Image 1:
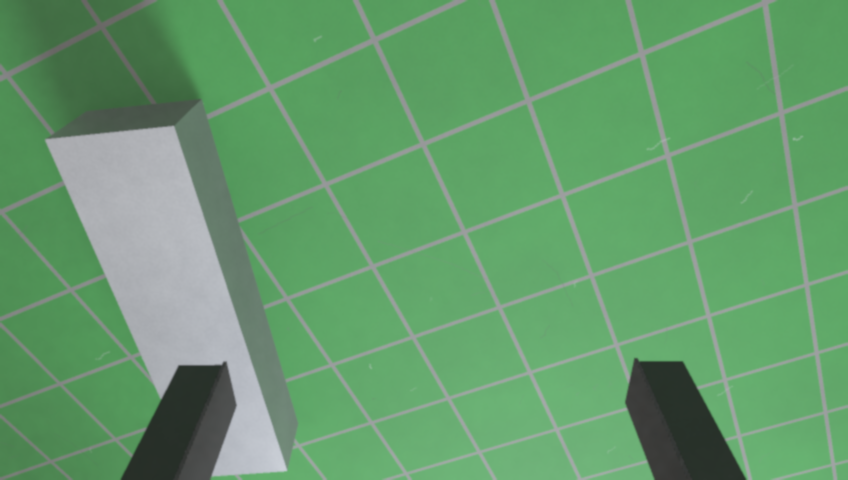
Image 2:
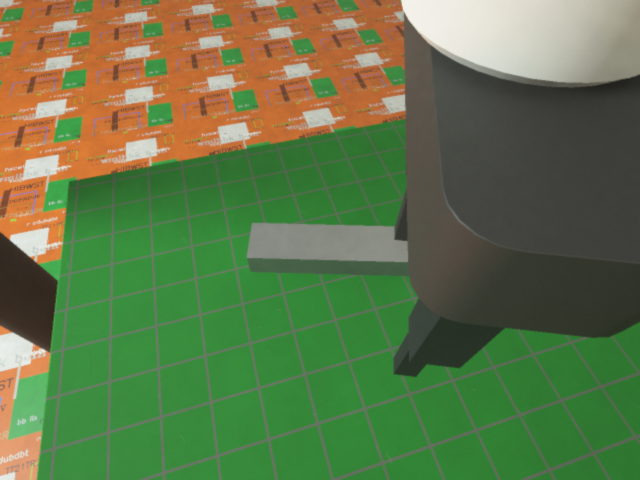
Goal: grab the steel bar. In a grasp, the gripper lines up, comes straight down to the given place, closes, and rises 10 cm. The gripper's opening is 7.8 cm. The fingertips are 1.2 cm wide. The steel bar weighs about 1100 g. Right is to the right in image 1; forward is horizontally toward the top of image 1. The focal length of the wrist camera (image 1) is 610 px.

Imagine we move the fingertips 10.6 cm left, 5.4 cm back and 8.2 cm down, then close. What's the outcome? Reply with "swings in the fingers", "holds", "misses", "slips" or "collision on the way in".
collision on the way in

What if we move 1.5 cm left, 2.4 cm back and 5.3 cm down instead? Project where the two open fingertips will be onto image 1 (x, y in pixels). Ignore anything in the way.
[244, 317] and [512, 314]

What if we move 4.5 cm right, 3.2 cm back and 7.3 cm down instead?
[446, 299] and [686, 297]

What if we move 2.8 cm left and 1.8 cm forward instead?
[61, 310] and [489, 306]

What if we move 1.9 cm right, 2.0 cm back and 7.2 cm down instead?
[363, 268] and [611, 266]
